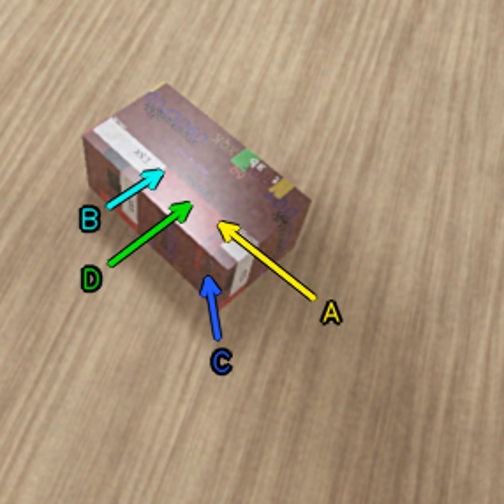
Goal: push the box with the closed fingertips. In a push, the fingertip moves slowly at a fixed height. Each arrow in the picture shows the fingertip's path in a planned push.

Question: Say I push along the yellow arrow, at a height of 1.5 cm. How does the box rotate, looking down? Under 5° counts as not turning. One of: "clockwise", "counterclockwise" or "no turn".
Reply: no turn
